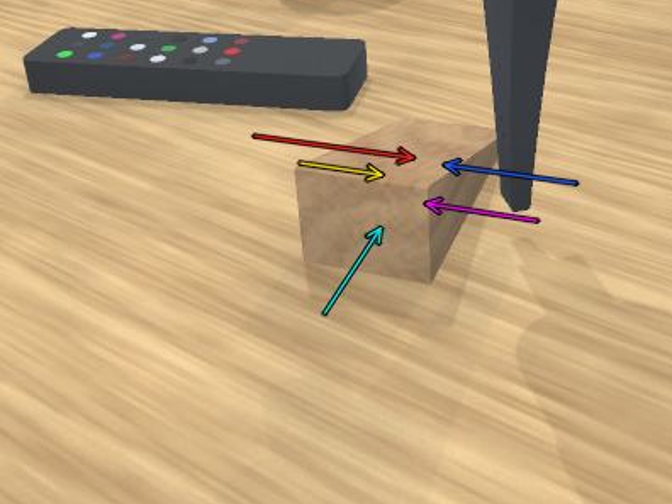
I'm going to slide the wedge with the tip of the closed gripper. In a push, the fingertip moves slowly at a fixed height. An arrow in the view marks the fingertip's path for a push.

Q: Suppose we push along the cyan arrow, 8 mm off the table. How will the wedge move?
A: It slides along with almost no turn.
